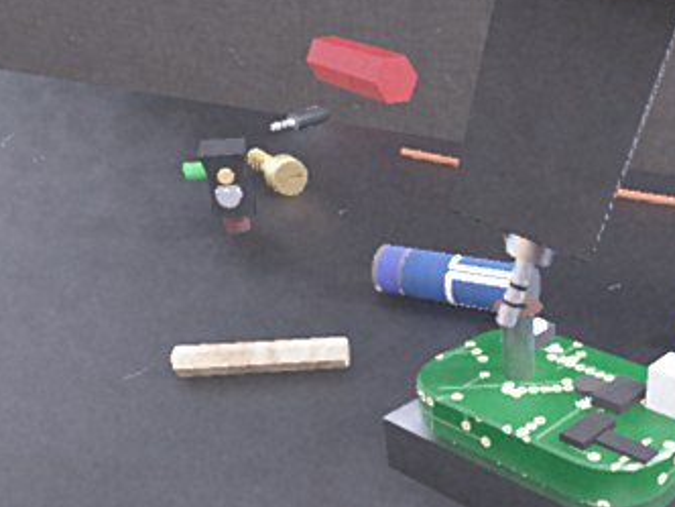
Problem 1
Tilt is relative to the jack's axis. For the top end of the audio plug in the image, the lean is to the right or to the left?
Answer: right

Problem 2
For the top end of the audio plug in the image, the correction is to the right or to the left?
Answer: left

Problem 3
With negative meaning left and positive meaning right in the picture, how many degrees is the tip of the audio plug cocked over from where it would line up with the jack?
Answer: -19°

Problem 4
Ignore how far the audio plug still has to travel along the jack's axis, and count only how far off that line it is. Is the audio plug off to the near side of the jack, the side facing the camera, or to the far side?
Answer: near

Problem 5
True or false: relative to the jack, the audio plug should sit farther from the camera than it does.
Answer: True

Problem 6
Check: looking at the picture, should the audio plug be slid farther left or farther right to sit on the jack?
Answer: Farther right
